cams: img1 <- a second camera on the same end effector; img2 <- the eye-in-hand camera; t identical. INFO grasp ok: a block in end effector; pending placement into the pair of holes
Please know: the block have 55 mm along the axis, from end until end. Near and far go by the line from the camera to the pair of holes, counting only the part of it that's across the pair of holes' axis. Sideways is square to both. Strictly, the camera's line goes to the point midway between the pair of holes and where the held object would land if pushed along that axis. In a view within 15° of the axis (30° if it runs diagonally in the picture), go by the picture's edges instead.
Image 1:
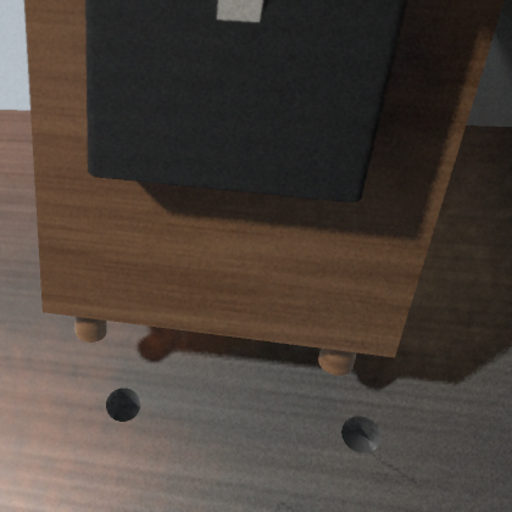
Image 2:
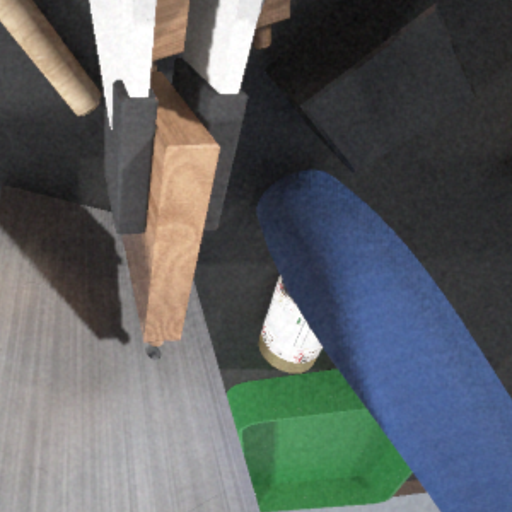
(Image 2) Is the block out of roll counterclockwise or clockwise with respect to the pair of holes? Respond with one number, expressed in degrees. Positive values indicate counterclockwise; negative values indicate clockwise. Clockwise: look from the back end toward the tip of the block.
+2
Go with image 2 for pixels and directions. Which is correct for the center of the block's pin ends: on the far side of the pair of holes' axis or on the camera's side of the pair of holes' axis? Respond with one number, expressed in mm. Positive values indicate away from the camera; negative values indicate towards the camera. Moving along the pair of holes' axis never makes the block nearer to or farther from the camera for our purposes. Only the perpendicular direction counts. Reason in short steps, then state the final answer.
Image 2: tip at (143, 294), pair of holes at (146, 306)
Image 1: tip at (210, 349), pair of holes at (237, 419)
Let g be the gap along the axis, d the offset away from image 2's camera, and s the offset to the right in image 2
s ≈ -2.4 mm
In image 2 it looks 2.2 mm out along the axis: 0.71 g + 0.71 d + 0.01 s = 2.2
In image 1 it looks 8.6 mm out along the axis: 0.33 g - 0.63 d - 0.71 s = 8.6
Solving: g = 9.2 mm, d = -6.1 mm
Answer: -6.1
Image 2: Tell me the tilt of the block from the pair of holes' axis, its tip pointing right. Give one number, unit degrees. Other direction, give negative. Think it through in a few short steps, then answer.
Tip at (143, 294)
50 mm back along its center line: (161, 126)
If it were straight, that would be at (246, 147)
The difference has a component of 80.0 px left
At about 4.94 px/mm, that's 80.0 / 4.94 = 16.2 mm
Its back end leans asin(16.2 / 50) = 19° that way, so its tip points right
Answer: +19
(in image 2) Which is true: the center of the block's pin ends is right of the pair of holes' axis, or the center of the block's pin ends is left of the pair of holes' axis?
Left
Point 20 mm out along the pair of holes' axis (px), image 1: (234, 358)
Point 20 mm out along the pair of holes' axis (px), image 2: (176, 264)
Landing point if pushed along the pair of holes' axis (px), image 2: (131, 313)
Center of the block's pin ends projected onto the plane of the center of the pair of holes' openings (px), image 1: (213, 377)
